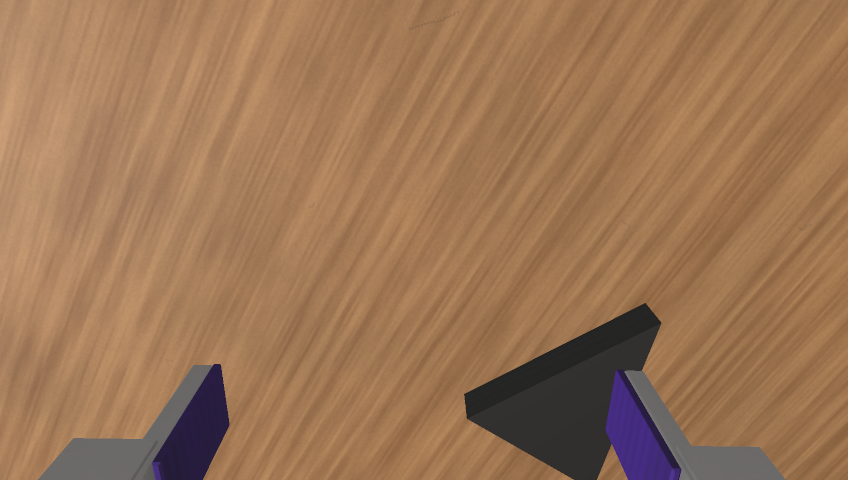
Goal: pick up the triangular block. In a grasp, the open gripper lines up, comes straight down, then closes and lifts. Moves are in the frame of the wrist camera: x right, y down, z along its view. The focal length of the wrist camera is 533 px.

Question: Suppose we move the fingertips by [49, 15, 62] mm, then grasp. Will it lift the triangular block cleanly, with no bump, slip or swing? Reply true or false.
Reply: true

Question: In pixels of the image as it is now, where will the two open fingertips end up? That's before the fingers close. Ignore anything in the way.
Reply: [440, 385] and [692, 389]
